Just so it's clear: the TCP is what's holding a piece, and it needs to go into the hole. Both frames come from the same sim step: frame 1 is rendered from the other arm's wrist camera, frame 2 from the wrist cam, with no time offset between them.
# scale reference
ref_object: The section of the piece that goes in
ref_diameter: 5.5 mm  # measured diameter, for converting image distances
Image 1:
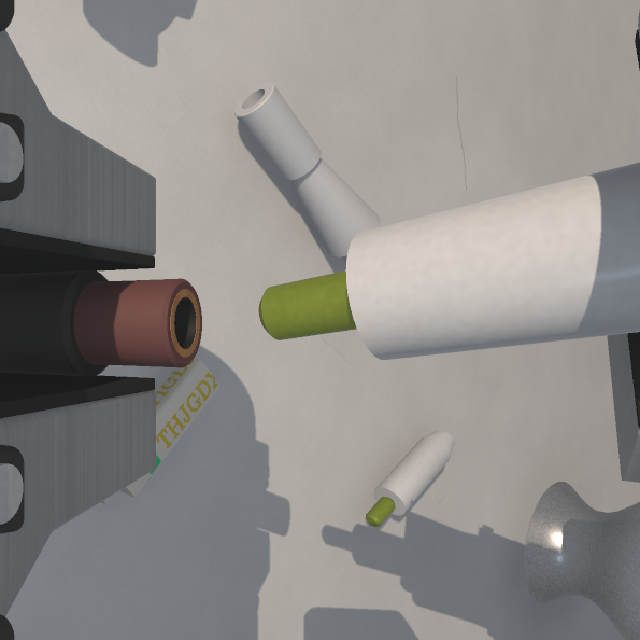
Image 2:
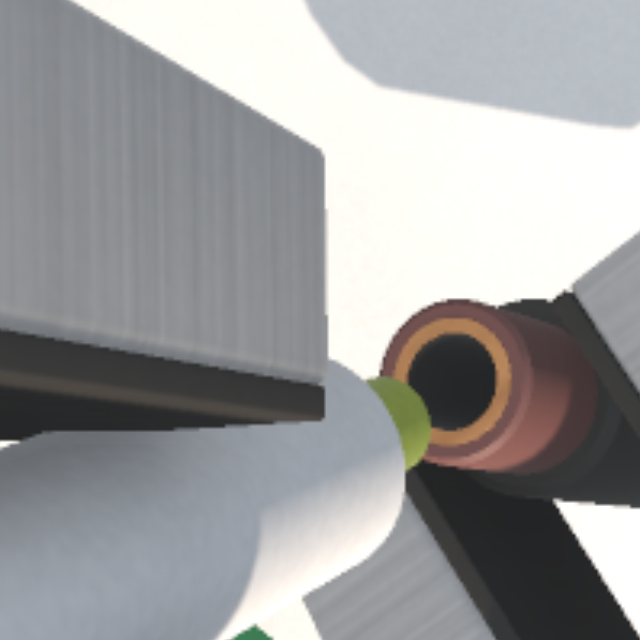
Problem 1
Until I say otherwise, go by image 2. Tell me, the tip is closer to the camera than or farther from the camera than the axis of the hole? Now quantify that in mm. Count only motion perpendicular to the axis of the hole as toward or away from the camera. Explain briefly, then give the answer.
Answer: Image 2: tip at (391, 422), hole at (451, 381)
Image 1: tip at (269, 314), hole at (185, 323)
Let g be the gap along the axis, d the offset away from image 2's camera, and s the offset downward in image 2
s ≈ 3.0 mm
In image 2 it looks 2.8 mm out along the axis: 0.41 g + 0.91 d - 0.03 s = 2.8
In image 1 it looks 8.4 mm out along the axis: 0.91 g + 0.3 d - 0.3 s = 8.4
Solving: g = 10.8 mm, d = -1.7 mm
Answer: Closer, 1.7 mm
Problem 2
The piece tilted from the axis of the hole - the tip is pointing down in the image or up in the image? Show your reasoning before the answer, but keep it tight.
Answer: Tip at (391, 422)
30 mm back along its center line: (99, 558)
If it were straight, that would be at (88, 374)
The difference has a component of 178.9 px down in the image
At about 23.37 px/mm, that's 178.9 / 23.37 = 7.7 mm
Its tail end leans asin(7.7 / 30) = 15° that way, so its tip points up in the image
Answer: Up
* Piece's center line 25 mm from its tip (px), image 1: (557, 262)
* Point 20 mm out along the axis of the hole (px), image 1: (369, 323)
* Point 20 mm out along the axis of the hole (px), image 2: (296, 348)
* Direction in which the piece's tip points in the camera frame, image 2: [0.48, -0.27, 0.84]
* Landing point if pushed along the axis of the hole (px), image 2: (468, 434)
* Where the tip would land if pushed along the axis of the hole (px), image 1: (172, 315)
